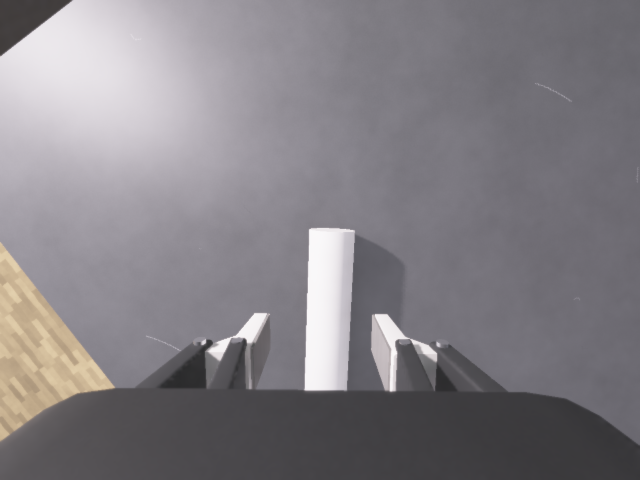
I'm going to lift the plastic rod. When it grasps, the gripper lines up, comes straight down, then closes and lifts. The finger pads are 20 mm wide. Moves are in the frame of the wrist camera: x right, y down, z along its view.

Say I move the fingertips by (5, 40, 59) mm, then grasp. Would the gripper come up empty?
Yes.
